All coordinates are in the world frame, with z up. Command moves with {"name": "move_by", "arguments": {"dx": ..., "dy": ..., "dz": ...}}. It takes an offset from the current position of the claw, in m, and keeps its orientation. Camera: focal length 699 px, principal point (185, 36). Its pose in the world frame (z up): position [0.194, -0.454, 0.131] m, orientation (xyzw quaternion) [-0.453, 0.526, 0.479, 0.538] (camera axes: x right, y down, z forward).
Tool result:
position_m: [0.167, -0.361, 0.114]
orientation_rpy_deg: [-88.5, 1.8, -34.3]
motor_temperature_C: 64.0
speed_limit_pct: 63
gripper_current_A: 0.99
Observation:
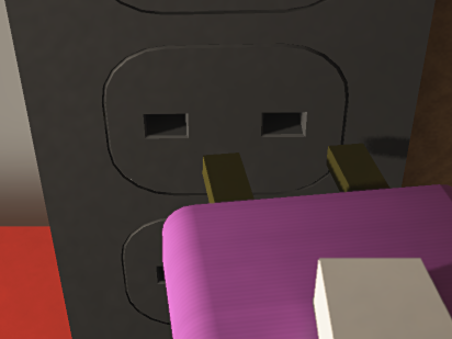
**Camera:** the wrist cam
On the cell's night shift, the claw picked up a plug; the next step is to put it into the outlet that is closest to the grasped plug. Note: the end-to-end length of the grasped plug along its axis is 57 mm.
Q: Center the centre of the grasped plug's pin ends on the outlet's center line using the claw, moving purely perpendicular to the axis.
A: {"name": "move_by", "arguments": {"dx": -0.001, "dy": 0.001, "dz": 0.010}}
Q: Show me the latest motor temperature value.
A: 64.0 C
